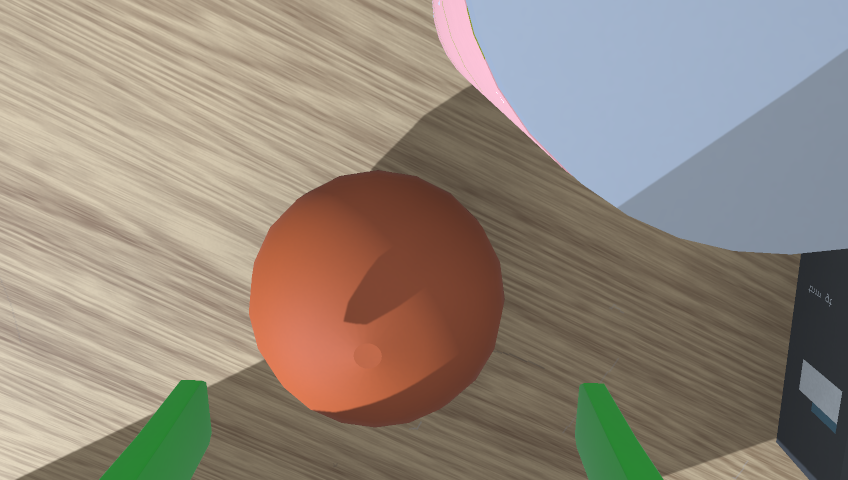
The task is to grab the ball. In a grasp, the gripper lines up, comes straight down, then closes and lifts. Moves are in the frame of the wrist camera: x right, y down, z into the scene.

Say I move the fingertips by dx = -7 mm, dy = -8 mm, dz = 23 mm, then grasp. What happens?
It slips out of the fingers as they lift.

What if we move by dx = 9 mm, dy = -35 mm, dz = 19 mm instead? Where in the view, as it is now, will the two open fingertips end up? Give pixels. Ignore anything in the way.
[282, 216] and [599, 219]

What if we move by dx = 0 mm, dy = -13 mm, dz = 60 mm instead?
[282, 301] and [524, 303]

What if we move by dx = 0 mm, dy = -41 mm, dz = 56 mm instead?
[279, 199] and [526, 201]

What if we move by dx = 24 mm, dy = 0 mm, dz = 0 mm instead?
[343, 407] and [710, 410]

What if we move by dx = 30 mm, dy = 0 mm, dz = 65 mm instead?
[392, 347] and [627, 348]

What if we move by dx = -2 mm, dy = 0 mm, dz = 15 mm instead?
[225, 388] and [552, 391]
